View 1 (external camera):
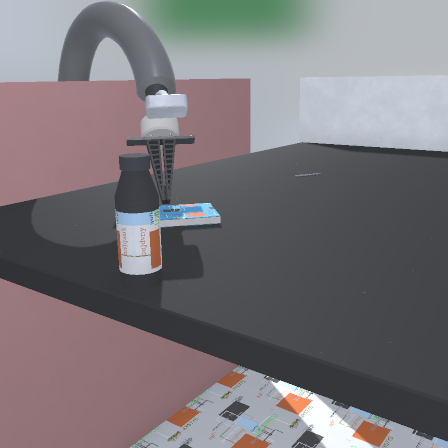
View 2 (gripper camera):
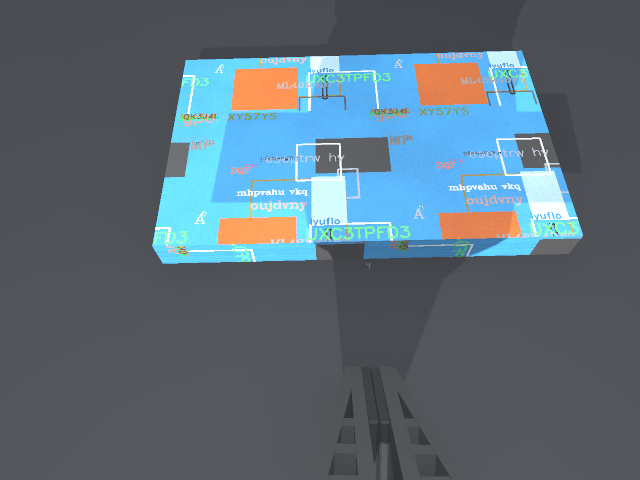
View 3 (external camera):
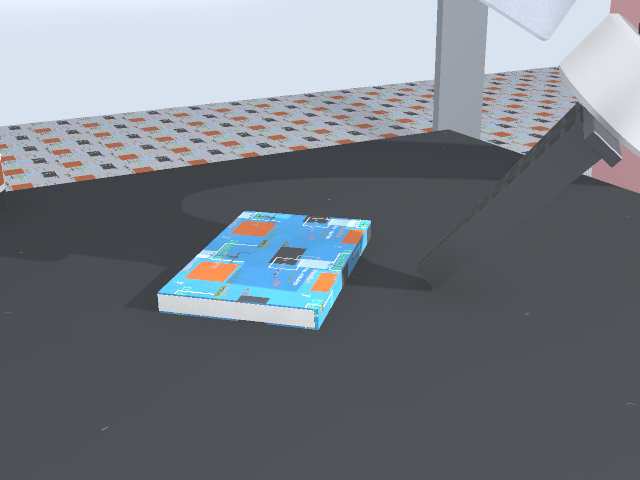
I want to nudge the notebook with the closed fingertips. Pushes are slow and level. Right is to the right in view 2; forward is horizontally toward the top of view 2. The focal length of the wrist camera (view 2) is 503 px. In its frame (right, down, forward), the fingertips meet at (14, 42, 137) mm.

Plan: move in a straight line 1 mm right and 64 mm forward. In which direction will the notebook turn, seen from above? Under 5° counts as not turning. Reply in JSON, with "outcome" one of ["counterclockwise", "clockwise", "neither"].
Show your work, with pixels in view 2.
The push goes from (369, 393) to (362, 201).
In view 2, it goes mostly up.
The center of mass is at (358, 147).
The push's line passes through the center of mass.
Pushing up, through the center of mass, slides it with almost no turn.
Answer: {"outcome": "neither"}
